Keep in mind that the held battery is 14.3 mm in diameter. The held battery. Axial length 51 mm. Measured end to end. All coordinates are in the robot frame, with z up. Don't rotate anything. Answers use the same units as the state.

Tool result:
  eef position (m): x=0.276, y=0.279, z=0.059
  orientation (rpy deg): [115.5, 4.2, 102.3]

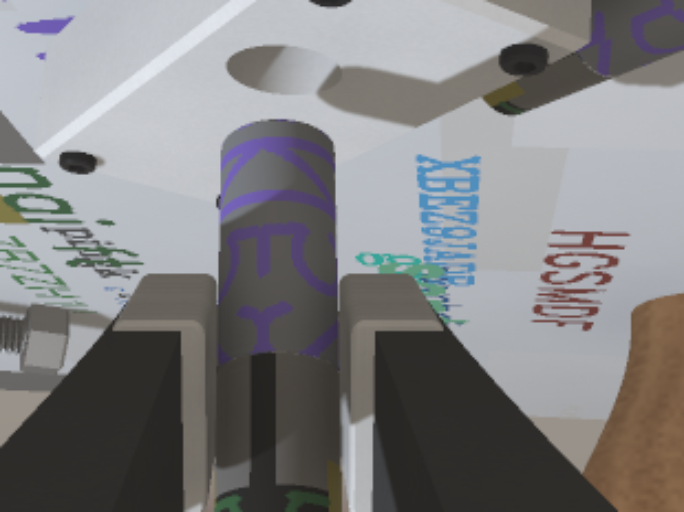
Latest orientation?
[115.5, 4.2, 102.3]
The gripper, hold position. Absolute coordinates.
x=0.276, y=0.279, z=0.059
